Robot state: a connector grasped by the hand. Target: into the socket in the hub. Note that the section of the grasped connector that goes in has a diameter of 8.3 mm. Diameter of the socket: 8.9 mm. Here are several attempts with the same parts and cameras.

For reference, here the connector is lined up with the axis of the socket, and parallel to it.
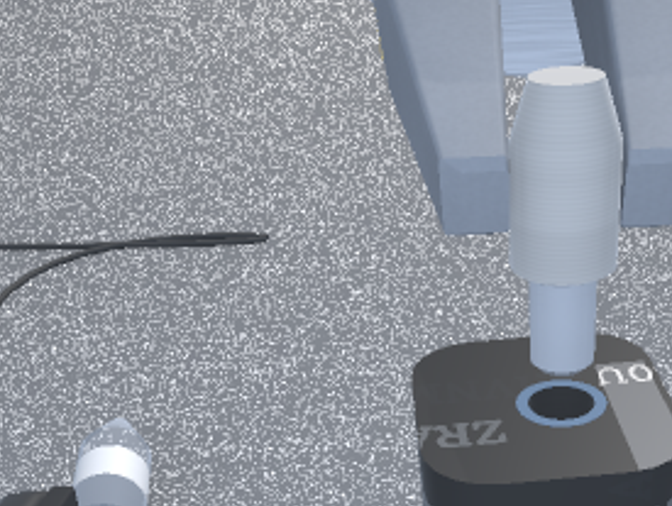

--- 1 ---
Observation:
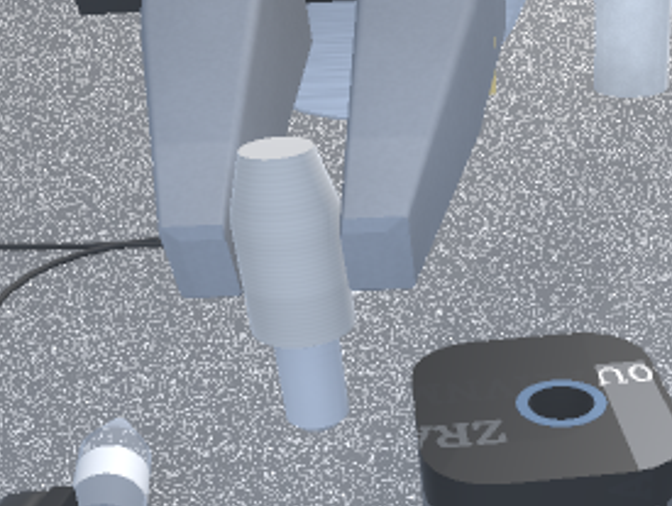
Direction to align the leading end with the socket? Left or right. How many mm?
32.3 mm right
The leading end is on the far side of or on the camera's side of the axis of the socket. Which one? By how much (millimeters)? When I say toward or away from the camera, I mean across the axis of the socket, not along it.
0.4 mm to the camera's side
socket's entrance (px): [561, 402]

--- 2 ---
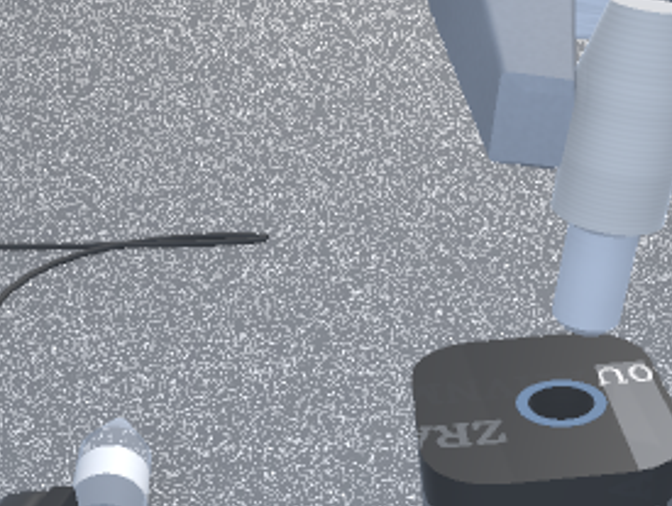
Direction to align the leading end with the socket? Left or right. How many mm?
2.6 mm left
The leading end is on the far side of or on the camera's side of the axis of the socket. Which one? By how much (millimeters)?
3.8 mm to the camera's side
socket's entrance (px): [561, 402]

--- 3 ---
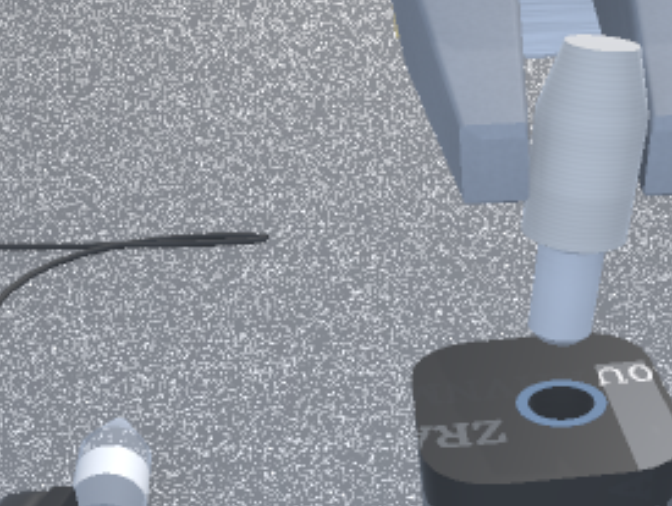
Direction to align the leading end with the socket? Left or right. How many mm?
0.5 mm right
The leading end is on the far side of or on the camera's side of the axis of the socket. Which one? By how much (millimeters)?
3.4 mm to the far side
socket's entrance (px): [561, 402]

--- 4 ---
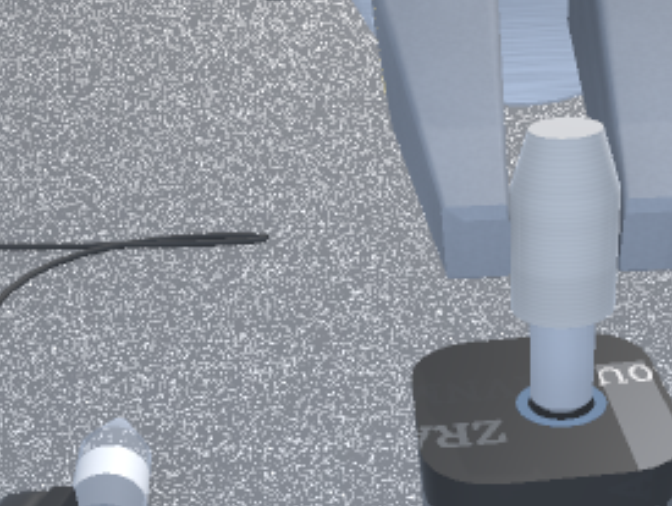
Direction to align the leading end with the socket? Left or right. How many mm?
0.0 mm
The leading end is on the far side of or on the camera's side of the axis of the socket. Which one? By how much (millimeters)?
0.0 mm
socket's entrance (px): [561, 402]

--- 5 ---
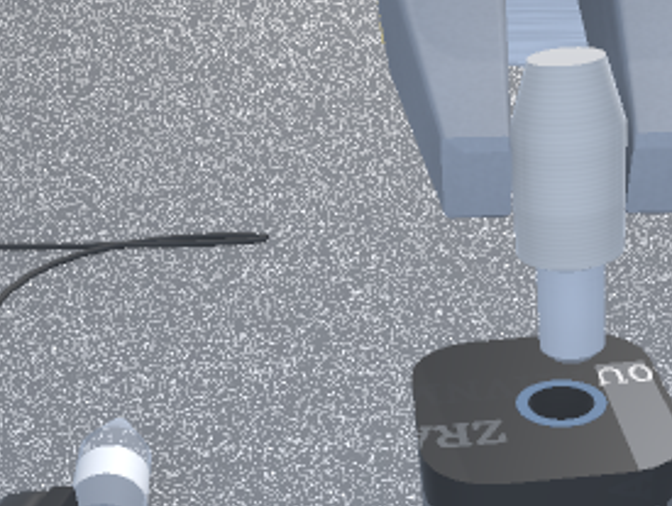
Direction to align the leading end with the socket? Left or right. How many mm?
1.3 mm left
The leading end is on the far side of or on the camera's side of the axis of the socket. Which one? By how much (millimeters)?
0.2 mm to the camera's side
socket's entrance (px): [561, 402]

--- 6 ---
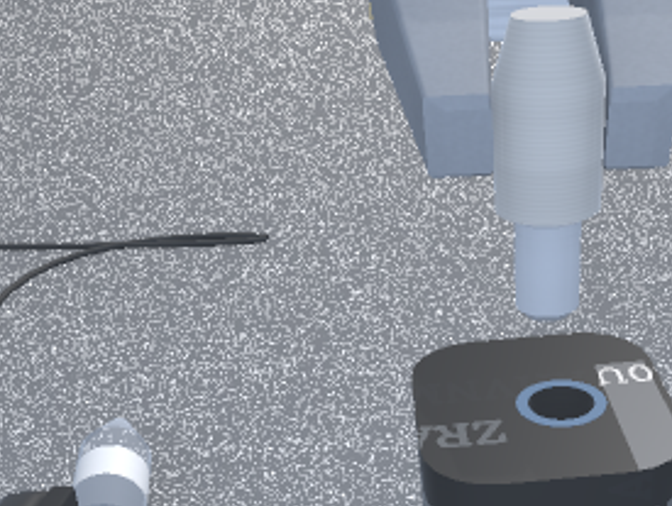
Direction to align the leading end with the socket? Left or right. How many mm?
2.0 mm right
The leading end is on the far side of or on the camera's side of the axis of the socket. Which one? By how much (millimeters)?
4.7 mm to the far side
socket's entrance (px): [561, 402]

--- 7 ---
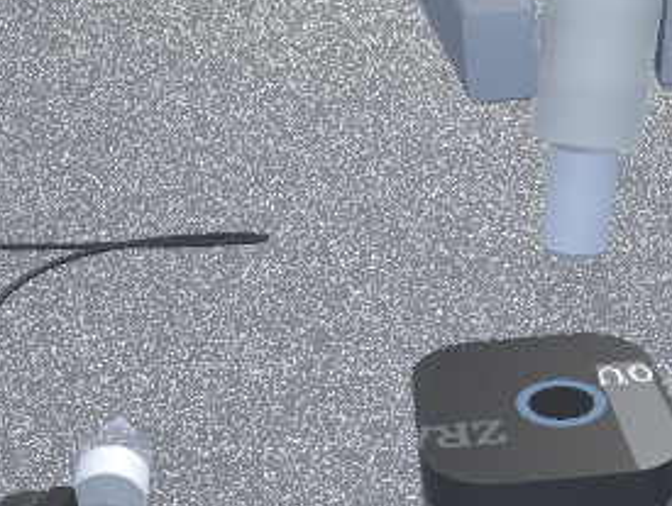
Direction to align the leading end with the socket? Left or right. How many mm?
1.0 mm left
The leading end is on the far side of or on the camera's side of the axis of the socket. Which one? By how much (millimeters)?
3.1 mm to the far side
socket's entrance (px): [561, 402]
